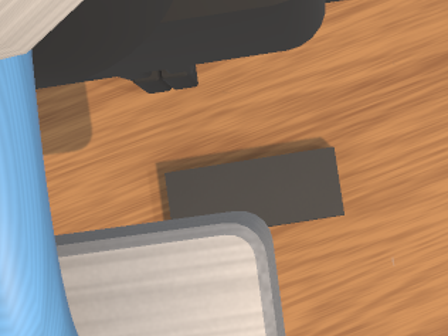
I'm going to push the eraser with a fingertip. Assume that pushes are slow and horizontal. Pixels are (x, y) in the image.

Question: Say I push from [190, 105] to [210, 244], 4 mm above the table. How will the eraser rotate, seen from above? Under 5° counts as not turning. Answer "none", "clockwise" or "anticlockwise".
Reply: anticlockwise
